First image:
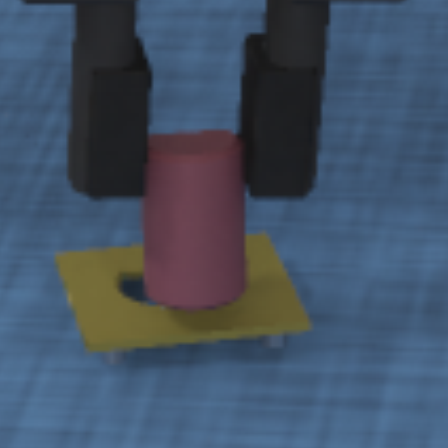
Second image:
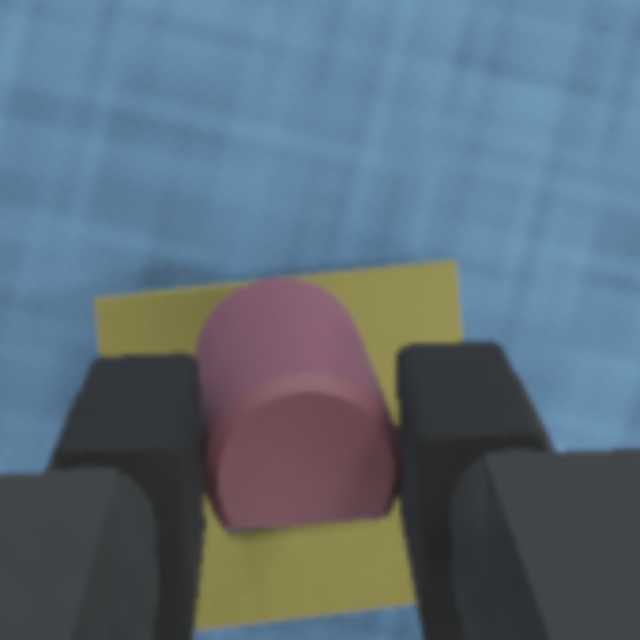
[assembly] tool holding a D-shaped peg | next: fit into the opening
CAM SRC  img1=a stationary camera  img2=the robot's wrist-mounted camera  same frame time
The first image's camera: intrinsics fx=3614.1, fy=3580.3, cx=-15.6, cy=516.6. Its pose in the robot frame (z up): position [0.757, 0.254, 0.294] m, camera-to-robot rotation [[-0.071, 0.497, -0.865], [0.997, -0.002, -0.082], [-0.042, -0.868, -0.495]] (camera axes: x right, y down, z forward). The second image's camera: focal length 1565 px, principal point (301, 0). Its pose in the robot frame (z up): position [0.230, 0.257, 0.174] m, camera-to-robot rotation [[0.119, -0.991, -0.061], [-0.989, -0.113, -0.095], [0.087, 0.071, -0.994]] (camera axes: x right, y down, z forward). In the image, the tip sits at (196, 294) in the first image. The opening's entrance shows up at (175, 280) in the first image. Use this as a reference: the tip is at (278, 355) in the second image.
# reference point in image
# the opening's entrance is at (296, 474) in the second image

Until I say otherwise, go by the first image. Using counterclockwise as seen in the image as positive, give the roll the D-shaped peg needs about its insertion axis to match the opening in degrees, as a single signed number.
3
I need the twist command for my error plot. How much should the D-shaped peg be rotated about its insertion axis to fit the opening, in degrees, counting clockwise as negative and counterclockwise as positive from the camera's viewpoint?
3°
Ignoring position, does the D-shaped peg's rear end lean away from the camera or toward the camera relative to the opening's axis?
Away
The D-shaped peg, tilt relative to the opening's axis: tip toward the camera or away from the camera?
Toward
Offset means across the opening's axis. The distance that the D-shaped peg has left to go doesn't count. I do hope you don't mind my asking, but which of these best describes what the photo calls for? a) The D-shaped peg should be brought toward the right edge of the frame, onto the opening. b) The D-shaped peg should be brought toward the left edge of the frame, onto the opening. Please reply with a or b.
b
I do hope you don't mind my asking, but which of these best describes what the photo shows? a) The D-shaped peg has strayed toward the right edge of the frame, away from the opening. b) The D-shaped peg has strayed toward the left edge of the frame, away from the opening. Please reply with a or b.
a
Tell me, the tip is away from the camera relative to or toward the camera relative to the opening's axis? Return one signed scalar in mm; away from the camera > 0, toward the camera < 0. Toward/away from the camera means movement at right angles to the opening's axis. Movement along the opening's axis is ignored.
-14
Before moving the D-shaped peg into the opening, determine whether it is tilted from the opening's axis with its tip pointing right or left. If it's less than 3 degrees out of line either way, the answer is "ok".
ok
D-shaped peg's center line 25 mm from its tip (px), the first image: (191, 162)
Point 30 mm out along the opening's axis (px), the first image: (172, 129)
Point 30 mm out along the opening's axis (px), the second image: (324, 597)
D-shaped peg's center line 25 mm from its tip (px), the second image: (301, 455)
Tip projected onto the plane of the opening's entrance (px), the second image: (275, 343)
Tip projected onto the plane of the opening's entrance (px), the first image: (196, 315)
